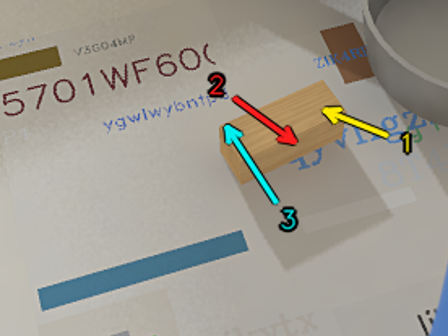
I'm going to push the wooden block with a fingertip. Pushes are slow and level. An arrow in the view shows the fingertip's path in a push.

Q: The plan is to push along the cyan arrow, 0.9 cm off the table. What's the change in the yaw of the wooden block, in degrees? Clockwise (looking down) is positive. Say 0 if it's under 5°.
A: 55
